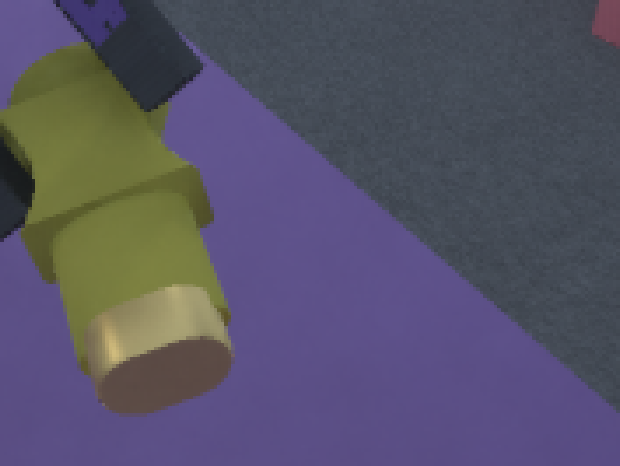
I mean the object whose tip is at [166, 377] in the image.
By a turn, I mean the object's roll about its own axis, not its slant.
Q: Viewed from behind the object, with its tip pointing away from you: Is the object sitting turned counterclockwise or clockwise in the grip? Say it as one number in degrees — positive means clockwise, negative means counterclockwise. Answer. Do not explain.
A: -26

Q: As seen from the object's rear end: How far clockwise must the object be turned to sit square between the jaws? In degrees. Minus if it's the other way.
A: 26
